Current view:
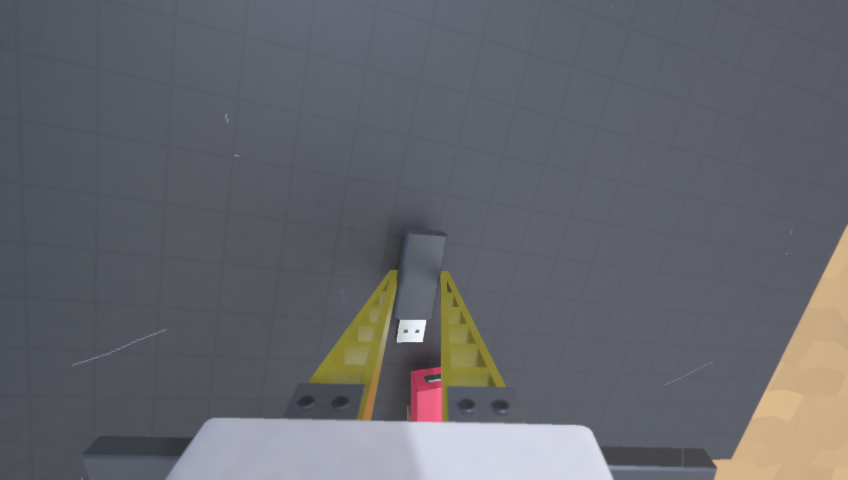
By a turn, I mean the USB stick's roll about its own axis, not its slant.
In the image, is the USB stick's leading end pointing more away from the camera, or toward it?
away

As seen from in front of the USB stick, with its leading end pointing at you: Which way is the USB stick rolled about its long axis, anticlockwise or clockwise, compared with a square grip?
clockwise

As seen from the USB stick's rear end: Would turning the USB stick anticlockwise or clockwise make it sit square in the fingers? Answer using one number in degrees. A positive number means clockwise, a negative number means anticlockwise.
17
